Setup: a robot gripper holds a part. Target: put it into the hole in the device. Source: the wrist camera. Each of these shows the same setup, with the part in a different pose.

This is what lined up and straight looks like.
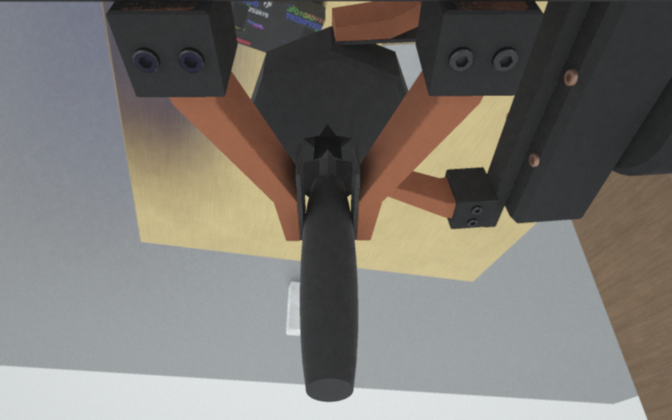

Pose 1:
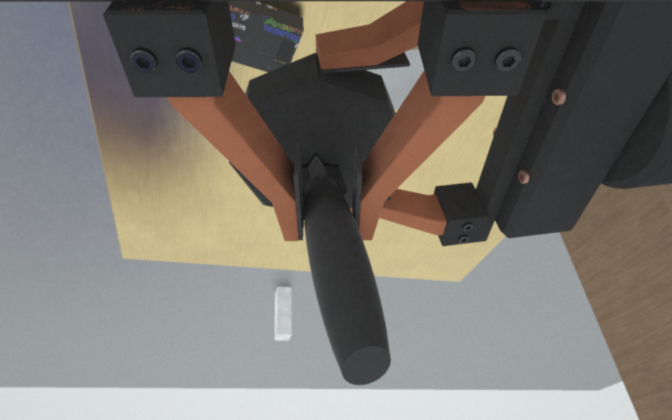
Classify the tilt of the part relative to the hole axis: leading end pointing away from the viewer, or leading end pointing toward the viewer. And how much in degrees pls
away, 9°
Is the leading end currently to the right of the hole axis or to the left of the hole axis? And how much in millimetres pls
left, 0.2 mm
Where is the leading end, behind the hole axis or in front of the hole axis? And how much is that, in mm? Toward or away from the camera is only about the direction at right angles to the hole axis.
in front, 0.1 mm

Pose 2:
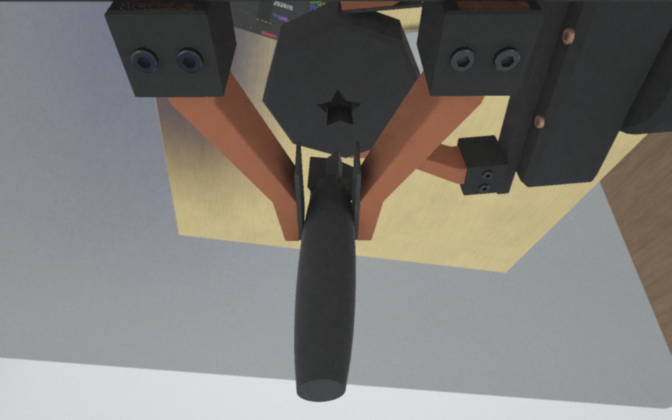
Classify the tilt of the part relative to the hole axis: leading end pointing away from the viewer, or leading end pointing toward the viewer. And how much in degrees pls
0°
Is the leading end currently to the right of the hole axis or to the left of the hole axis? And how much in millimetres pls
left, 2.0 mm
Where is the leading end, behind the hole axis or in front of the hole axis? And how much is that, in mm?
behind, 0.3 mm

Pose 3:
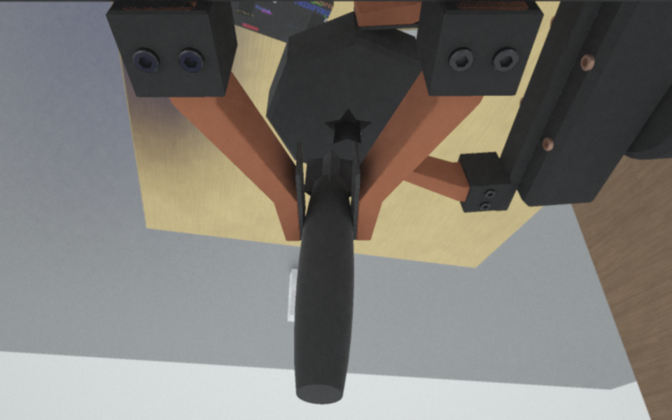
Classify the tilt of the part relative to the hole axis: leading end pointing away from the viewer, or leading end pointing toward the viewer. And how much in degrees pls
toward, 1°
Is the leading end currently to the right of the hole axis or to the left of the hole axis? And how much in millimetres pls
left, 5.6 mm

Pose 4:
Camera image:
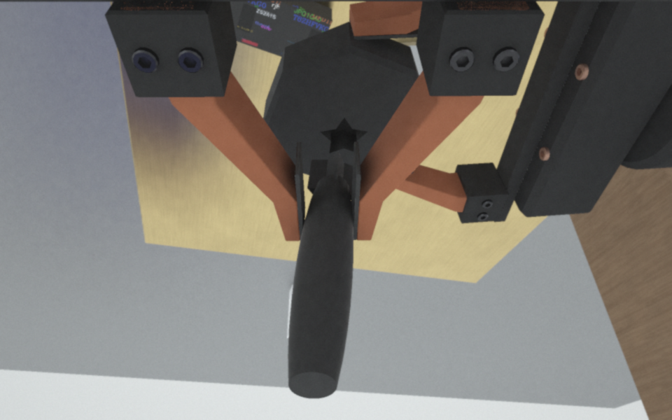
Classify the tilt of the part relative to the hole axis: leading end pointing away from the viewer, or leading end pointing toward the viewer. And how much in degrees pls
away, 2°
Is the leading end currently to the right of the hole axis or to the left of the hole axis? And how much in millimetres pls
left, 3.6 mm

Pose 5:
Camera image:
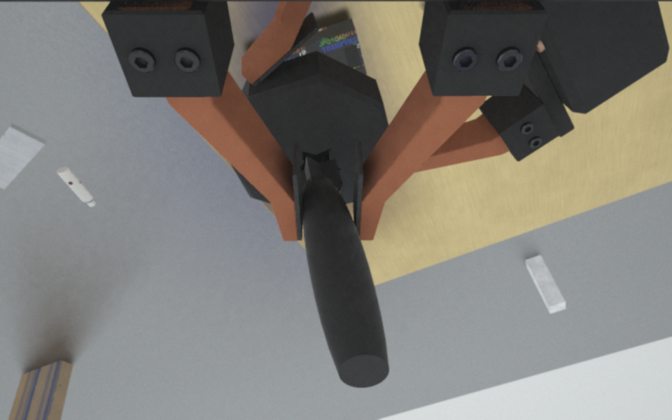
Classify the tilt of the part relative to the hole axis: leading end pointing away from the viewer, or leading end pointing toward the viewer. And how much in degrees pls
away, 4°
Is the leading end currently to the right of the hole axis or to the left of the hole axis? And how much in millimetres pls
left, 0.5 mm
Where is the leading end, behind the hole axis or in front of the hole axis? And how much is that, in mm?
in front, 2.4 mm

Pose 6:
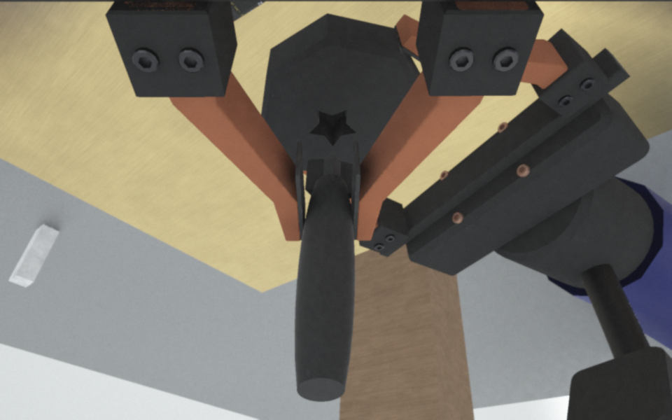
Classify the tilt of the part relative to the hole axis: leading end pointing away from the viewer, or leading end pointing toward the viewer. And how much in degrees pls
0°
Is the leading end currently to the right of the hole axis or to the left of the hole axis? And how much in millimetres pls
left, 0.5 mm
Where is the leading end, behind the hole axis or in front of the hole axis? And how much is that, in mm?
behind, 3.6 mm

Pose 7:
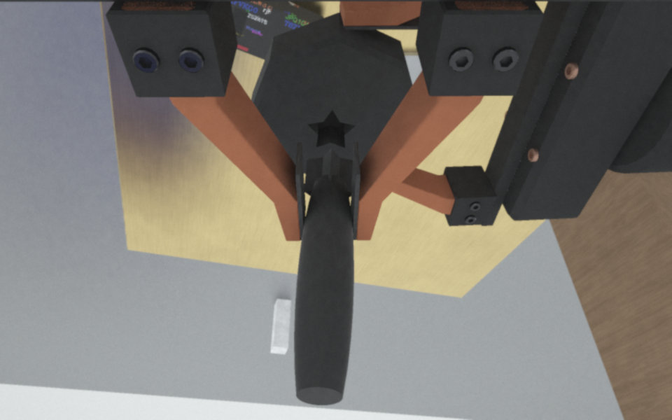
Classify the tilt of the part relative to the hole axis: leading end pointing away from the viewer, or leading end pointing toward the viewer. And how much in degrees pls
toward, 6°
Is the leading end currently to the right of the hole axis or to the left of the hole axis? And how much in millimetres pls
left, 0.1 mm
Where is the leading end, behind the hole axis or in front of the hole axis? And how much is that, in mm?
behind, 1.9 mm
